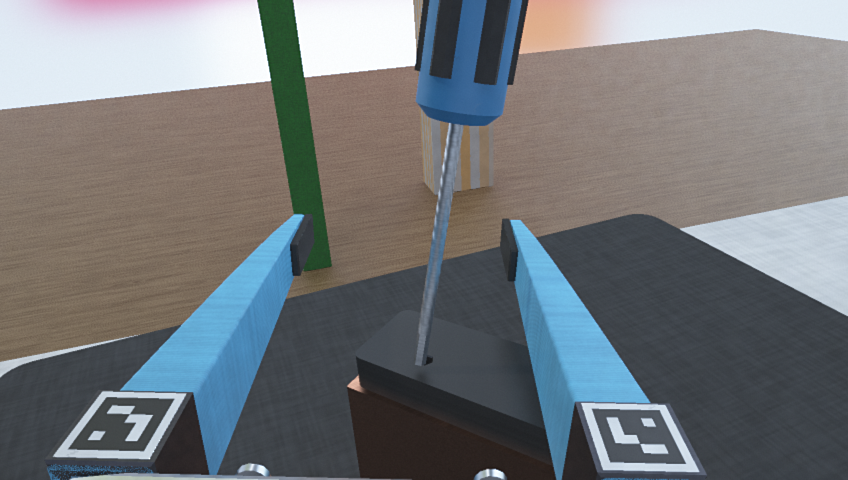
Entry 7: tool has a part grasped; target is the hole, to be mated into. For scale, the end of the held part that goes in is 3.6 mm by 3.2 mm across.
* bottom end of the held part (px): (419, 363)
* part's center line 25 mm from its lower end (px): (431, 283)
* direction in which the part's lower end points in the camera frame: [-0.14, 0.93, 0.35]
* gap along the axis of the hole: 2.4 mm
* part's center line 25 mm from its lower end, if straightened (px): (413, 287)
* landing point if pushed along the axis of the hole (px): (419, 369)
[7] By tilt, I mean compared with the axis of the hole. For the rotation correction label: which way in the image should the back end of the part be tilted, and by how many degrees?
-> Left, 11°
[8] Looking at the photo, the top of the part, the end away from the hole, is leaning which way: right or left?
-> right
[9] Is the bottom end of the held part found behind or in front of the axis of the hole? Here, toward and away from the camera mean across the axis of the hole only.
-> in front
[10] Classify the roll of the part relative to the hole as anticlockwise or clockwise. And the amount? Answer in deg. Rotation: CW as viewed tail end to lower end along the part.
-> Can't tell exactly from this view: probably between 12° anticlockwise and 42° anticlockwise. A closer look or another angle would help.
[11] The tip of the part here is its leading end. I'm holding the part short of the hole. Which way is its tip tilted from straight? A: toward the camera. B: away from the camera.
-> A
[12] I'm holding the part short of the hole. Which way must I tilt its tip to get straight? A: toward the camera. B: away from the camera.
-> B
